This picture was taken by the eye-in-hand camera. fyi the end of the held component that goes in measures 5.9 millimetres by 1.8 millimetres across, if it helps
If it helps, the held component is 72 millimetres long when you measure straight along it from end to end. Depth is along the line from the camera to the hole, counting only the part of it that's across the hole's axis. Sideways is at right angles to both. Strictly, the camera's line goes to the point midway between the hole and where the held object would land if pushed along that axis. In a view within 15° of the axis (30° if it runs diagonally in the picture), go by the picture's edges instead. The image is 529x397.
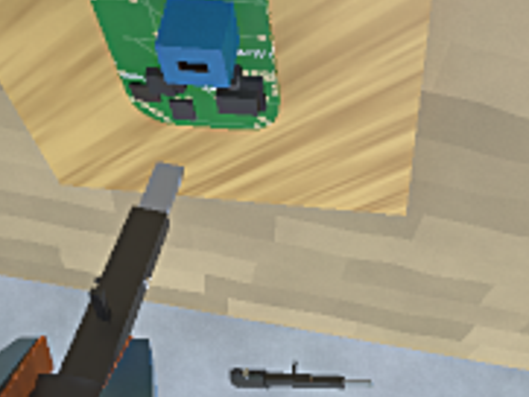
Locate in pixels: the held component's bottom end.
[171, 167]

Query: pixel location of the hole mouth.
[192, 67]

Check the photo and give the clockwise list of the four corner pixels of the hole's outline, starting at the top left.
[177, 61], [206, 64], [208, 72], [179, 70]

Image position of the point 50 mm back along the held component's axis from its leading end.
[89, 367]

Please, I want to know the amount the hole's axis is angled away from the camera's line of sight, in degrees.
47 degrees

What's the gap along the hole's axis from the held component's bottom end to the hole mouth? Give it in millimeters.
26.4 mm

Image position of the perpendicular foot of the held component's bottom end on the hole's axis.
[169, 162]

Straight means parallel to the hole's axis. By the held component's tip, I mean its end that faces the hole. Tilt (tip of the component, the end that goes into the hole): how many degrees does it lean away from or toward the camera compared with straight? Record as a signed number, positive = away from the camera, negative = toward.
5°

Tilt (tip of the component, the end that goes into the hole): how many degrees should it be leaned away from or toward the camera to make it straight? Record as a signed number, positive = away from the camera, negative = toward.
-5°

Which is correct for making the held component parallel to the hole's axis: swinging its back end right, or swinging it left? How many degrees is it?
right, 6 degrees

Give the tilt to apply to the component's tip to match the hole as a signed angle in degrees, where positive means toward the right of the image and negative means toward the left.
-6°

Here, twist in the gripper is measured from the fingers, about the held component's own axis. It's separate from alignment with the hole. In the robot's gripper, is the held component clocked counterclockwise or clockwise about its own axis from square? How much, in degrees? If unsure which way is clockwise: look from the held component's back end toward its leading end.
Hard to tell from this view: probably between 35 degrees clockwise and 1 degree counterclockwise. A closer look or another angle would help.

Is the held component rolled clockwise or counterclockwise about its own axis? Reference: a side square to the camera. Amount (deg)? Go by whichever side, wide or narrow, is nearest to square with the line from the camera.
Unclear from this view: somewhere between 13 degrees counterclockwise and 50 degrees counterclockwise. A closer look or another angle would help.

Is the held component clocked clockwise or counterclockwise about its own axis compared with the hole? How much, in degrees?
Unclear from this view: probably between 30 degrees clockwise and 6 degrees counterclockwise. A closer look or another angle would help.
